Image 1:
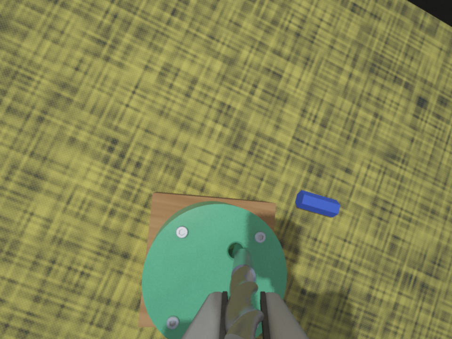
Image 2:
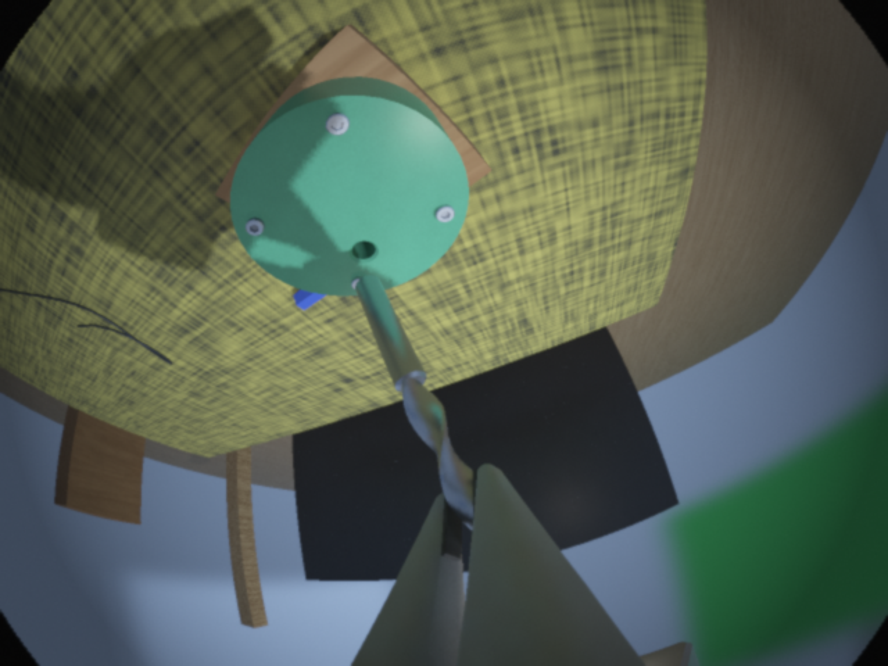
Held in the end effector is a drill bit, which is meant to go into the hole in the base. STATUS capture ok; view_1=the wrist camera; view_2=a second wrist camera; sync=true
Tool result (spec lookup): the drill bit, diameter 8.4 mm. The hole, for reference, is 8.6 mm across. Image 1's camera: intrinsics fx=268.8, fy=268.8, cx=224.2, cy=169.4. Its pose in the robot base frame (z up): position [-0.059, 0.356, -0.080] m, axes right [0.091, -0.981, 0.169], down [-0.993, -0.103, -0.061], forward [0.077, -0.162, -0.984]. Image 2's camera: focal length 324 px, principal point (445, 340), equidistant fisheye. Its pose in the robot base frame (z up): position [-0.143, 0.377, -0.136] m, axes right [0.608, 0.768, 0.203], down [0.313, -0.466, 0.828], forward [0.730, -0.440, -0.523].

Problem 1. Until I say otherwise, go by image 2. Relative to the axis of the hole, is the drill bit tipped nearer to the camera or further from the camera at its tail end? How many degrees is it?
7 deg nearer
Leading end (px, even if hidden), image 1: (243, 257)
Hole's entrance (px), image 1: (236, 251)
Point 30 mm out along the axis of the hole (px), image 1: (251, 267)
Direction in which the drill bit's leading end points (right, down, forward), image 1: [0.06, 0.15, 0.99]
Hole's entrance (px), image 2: (363, 252)
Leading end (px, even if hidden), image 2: (367, 284)
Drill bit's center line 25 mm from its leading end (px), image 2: (391, 339)
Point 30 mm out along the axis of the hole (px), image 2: (368, 319)
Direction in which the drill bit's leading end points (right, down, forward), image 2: [-0.42, -0.71, 0.56]
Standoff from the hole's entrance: 15.5 mm
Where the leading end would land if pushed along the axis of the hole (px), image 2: (365, 252)
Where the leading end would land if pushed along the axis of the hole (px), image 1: (236, 249)
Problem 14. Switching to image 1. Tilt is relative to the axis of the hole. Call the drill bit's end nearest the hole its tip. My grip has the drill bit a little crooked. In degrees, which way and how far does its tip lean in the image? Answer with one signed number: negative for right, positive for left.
-13°
